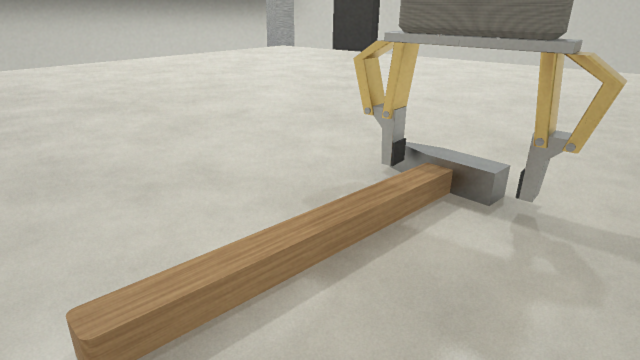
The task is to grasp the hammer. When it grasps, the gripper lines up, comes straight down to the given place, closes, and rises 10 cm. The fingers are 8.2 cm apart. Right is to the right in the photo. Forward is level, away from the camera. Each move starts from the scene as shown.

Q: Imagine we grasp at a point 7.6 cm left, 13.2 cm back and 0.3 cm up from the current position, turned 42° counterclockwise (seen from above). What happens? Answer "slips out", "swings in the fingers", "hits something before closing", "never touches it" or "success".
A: never touches it

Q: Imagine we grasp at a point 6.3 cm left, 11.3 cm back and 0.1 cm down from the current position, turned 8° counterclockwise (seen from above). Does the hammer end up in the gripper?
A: No

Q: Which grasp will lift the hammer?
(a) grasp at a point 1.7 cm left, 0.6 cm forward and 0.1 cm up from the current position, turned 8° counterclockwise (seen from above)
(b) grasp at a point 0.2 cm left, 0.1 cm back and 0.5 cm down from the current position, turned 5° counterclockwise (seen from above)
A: (b)

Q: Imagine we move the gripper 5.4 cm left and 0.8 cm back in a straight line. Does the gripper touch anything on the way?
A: No

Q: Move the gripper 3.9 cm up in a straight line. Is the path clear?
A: Yes.

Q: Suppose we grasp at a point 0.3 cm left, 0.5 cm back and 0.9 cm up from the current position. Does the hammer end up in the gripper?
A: No

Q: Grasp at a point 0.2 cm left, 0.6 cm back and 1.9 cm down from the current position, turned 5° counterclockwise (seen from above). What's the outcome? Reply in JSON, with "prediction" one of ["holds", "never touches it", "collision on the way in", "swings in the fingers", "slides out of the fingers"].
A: {"prediction": "collision on the way in"}

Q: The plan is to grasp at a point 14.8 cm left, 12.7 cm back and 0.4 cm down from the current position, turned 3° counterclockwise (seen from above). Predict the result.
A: It swings in the fingers, since they grip too far from its center of mass.

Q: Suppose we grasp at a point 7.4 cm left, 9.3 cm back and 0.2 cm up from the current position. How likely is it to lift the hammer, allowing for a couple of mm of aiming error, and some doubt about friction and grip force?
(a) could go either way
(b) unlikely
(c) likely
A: a
